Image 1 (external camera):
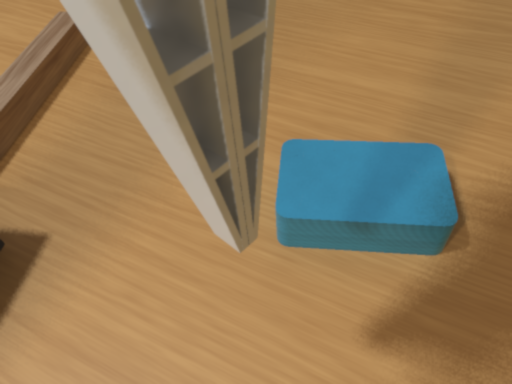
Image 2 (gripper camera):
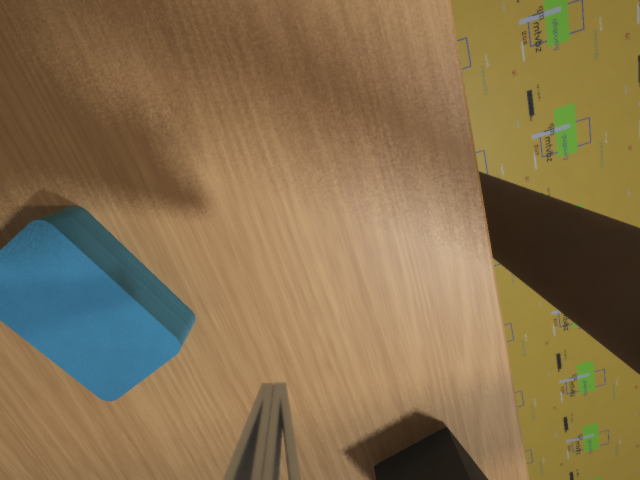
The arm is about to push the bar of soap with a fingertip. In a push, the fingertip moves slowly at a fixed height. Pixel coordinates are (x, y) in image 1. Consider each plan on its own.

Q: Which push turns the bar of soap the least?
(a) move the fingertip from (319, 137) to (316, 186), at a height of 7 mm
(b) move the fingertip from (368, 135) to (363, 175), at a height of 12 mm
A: (b)

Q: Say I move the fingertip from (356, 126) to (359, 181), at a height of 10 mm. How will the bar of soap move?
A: It slides along with almost no turn.

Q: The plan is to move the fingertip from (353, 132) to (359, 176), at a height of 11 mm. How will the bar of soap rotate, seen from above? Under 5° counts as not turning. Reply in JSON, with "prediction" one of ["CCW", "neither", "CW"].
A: {"prediction": "neither"}
